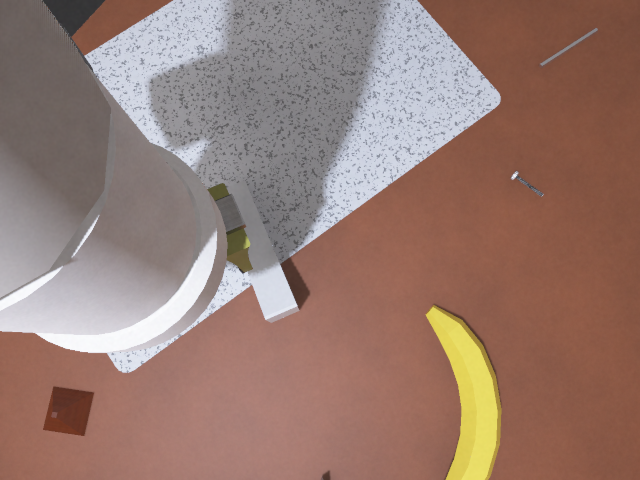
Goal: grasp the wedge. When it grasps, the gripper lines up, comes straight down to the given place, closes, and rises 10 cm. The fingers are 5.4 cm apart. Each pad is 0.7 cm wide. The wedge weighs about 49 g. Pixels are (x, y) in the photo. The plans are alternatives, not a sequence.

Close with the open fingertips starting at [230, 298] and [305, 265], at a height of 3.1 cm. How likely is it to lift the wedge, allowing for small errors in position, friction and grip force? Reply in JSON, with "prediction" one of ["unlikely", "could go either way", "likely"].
{"prediction": "likely"}

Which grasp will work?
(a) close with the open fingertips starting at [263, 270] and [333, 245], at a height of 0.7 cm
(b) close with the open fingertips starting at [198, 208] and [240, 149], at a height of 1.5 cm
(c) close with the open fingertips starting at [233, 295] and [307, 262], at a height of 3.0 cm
(c)

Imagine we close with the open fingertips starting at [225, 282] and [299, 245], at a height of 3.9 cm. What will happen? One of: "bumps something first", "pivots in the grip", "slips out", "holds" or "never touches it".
never touches it

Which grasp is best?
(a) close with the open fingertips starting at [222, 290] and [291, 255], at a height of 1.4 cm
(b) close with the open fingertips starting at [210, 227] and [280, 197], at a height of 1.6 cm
(a)

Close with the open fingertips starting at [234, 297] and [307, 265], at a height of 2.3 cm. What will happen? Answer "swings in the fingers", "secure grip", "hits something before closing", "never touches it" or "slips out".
secure grip

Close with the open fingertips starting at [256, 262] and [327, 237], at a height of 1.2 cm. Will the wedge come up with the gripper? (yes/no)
no

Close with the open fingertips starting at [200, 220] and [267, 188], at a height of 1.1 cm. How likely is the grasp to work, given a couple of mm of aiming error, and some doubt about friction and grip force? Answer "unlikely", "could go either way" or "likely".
could go either way
